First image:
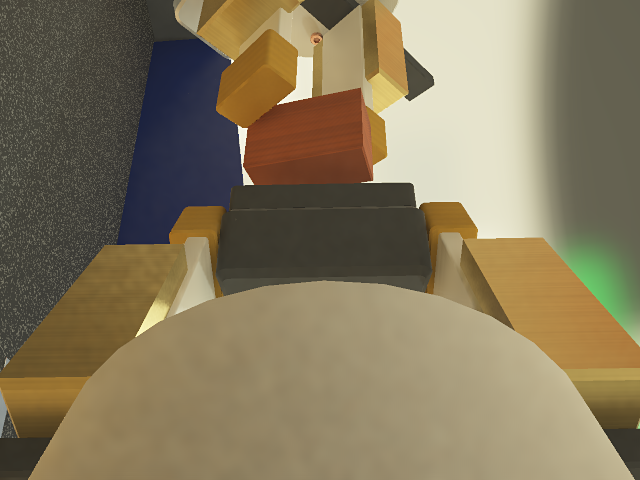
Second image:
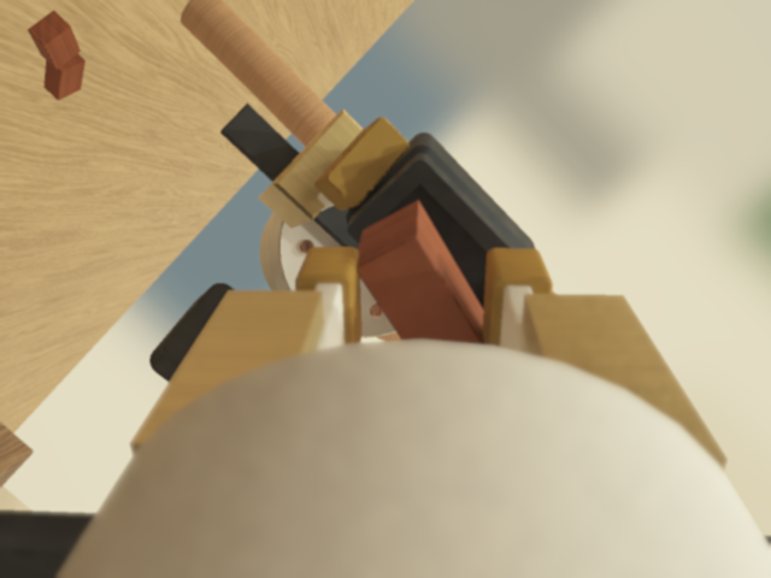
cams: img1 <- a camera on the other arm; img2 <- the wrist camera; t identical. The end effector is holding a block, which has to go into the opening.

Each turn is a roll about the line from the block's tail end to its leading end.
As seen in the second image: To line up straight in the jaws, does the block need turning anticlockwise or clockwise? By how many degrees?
30° clockwise
